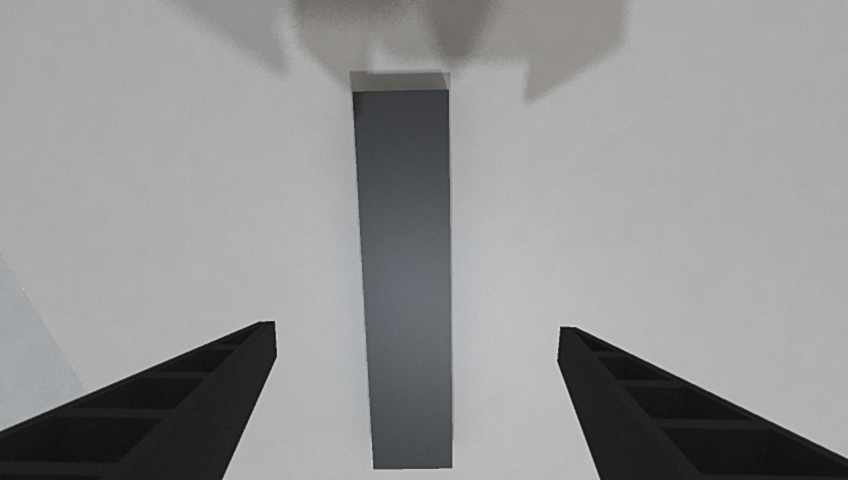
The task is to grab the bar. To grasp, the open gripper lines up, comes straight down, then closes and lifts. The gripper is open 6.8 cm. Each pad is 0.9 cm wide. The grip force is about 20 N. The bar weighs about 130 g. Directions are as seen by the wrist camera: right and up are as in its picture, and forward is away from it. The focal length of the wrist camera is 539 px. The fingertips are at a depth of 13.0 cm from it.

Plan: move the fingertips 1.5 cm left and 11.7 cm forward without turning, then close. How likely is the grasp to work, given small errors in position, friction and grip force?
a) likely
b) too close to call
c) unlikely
c

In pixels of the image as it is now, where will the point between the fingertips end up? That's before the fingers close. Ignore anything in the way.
(388, 293)

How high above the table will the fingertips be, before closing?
2.7 cm
